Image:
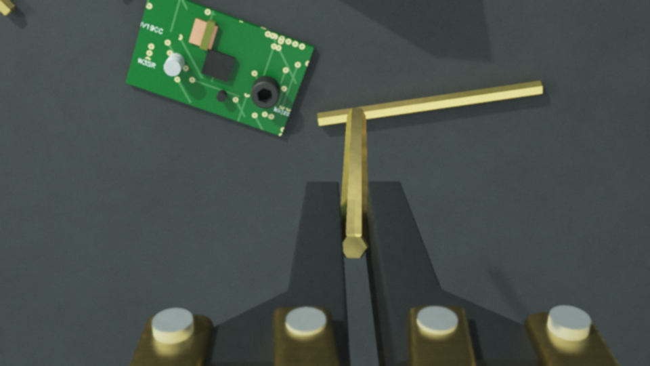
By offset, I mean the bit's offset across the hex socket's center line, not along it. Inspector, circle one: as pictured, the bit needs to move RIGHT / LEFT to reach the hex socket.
Left
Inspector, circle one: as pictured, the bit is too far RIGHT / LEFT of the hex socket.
Right
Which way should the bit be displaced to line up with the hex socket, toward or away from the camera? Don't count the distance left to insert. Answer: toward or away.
away
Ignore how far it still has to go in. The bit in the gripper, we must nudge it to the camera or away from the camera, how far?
Away from the camera, 11.2 mm.
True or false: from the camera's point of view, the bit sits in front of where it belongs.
True
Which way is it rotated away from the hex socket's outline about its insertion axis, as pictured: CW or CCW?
CCW
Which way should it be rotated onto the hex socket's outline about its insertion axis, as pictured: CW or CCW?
CW
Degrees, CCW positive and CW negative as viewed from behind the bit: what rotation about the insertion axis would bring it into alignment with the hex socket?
-21°
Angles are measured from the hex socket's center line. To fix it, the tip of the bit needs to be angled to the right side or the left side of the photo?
It needs to be angled to the left side.
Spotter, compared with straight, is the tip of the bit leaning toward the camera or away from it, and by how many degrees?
Away from the camera, 4°
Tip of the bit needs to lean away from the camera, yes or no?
No
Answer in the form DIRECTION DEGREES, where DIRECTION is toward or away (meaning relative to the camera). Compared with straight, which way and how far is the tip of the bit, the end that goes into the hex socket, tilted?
away 4
